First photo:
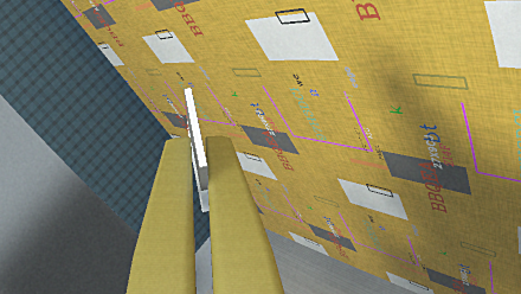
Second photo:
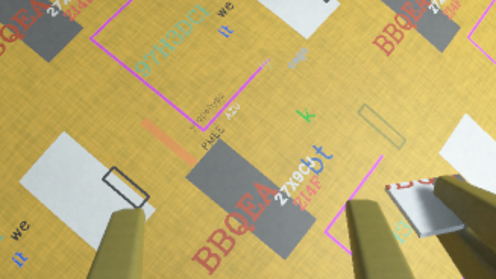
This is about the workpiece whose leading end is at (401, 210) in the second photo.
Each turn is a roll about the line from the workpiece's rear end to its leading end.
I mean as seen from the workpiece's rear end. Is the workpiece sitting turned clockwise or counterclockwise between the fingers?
Counterclockwise
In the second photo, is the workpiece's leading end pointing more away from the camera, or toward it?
Toward
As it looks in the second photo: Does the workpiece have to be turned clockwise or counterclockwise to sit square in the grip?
Counterclockwise
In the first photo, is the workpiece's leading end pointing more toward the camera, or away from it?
Away
